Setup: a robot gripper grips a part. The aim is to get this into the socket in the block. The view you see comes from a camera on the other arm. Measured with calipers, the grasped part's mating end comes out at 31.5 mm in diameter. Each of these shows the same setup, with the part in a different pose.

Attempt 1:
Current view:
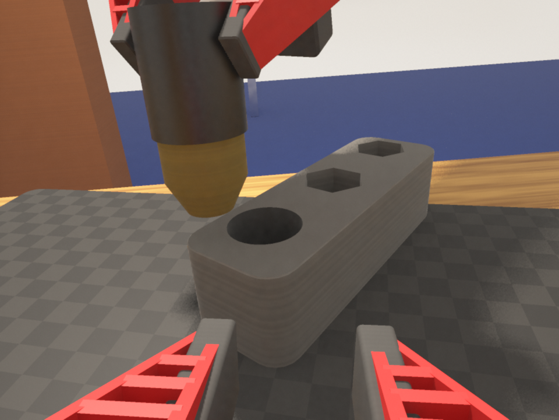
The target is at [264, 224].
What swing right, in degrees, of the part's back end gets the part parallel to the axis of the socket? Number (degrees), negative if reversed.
-1
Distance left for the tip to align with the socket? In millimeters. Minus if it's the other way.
-21
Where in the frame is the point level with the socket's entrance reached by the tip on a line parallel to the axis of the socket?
[215, 235]

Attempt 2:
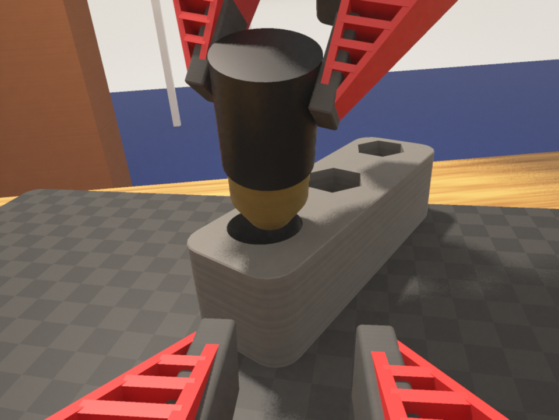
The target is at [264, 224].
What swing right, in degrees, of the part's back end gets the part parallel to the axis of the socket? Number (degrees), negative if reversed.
-2
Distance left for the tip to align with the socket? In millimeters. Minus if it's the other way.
3
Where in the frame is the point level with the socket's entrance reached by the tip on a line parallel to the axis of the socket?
[270, 220]

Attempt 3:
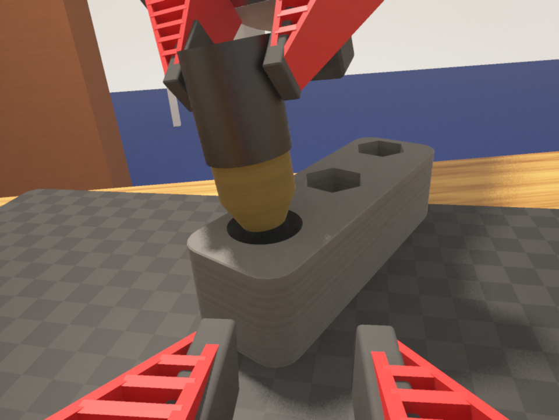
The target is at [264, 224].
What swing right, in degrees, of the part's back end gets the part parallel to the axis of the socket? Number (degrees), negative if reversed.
7
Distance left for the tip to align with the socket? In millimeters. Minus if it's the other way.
0
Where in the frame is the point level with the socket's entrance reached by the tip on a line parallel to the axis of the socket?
[264, 224]

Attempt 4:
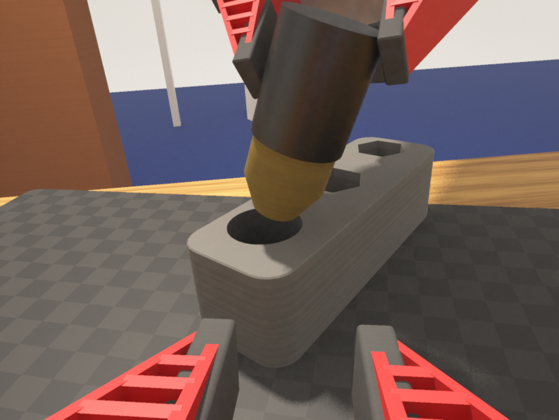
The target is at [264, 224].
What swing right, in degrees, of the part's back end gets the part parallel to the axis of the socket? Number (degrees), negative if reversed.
-18
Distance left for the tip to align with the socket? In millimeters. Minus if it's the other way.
5
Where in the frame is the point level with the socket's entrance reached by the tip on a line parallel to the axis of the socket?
[277, 230]

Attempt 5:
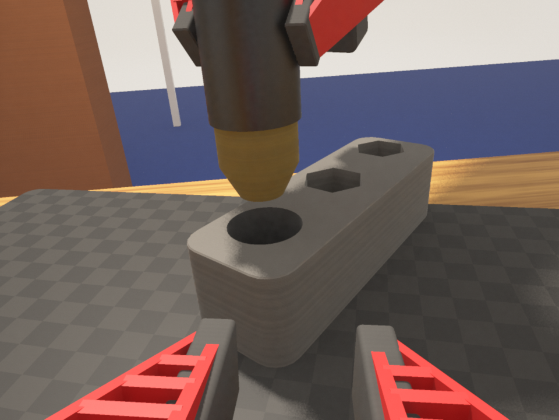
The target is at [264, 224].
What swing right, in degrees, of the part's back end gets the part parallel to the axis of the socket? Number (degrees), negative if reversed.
0
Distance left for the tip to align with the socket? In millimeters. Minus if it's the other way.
0
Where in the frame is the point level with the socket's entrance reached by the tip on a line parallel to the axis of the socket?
[264, 224]

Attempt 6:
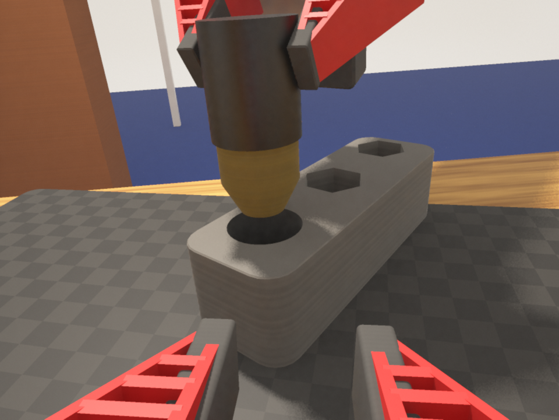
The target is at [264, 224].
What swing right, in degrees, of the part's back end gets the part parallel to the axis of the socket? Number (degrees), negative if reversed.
0
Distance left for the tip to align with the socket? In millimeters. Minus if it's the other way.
0
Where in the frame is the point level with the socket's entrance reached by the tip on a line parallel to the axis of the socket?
[264, 224]

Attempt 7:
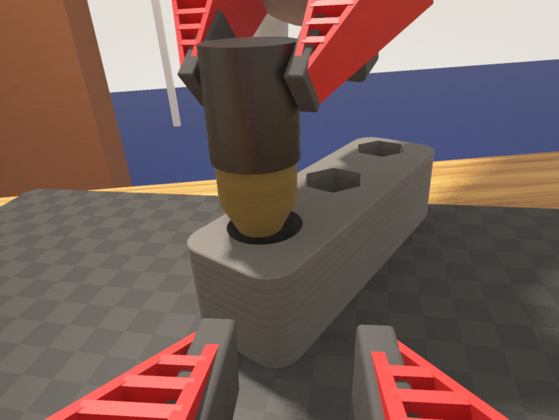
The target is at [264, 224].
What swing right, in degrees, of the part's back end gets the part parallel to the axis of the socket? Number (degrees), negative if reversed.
-1
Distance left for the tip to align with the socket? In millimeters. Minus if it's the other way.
-2
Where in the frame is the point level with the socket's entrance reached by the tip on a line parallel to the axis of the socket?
[260, 227]

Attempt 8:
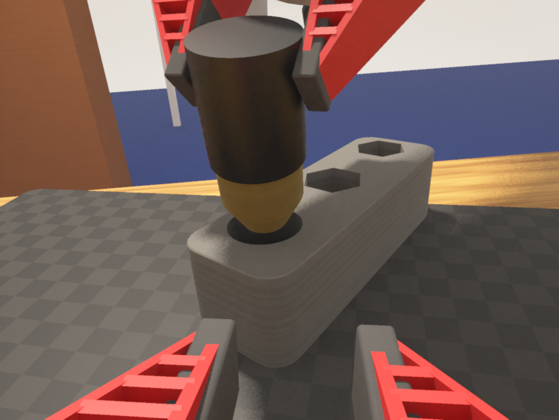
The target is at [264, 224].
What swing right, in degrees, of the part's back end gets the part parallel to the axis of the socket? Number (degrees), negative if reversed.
1
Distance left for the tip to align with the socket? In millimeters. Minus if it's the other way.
0
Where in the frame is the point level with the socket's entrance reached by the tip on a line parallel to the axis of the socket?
[266, 231]
